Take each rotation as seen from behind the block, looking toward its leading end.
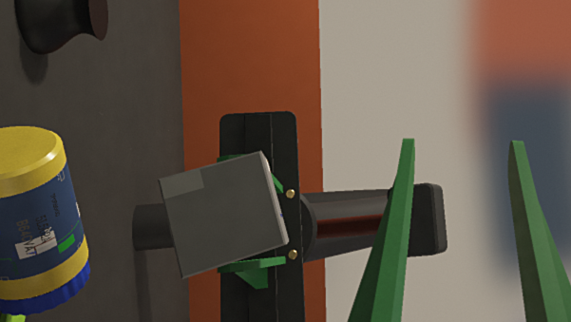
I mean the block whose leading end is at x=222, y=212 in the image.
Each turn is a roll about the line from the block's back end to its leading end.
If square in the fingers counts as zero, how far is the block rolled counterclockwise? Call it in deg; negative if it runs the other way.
-13

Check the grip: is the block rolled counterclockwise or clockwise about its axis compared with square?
Clockwise
